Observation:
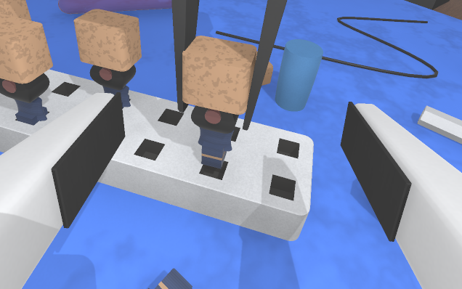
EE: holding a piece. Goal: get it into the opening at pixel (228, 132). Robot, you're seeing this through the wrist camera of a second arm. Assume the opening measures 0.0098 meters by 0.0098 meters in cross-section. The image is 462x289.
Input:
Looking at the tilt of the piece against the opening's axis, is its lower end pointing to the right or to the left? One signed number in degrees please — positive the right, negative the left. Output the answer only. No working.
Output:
2
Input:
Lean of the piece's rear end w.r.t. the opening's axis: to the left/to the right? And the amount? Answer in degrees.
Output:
2° left
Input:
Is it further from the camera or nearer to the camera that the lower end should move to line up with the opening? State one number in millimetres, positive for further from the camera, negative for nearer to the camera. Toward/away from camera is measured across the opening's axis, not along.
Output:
18
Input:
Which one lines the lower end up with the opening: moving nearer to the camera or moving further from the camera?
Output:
further
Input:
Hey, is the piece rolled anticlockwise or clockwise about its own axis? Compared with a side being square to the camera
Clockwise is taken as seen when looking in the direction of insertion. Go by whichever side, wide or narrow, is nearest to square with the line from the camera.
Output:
clockwise
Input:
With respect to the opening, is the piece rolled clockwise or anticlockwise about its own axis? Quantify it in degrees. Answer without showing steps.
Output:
1° anticlockwise
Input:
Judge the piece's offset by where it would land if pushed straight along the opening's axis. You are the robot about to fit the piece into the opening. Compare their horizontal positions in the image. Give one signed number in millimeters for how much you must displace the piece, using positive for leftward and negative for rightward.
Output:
-5 mm
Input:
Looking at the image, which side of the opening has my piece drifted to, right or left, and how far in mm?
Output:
Left, 5 mm
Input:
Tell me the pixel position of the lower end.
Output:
(214, 159)
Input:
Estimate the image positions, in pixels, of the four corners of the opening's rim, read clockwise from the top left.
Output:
(221, 122), (240, 127), (235, 141), (215, 136)
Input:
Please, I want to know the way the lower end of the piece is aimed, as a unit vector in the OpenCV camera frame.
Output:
[-0.08, 0.83, 0.55]
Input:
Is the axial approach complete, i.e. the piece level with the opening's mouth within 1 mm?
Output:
yes
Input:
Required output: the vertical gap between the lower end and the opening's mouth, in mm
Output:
0
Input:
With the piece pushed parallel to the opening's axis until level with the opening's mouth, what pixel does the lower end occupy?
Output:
(214, 159)
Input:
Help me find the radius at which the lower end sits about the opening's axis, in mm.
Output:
18
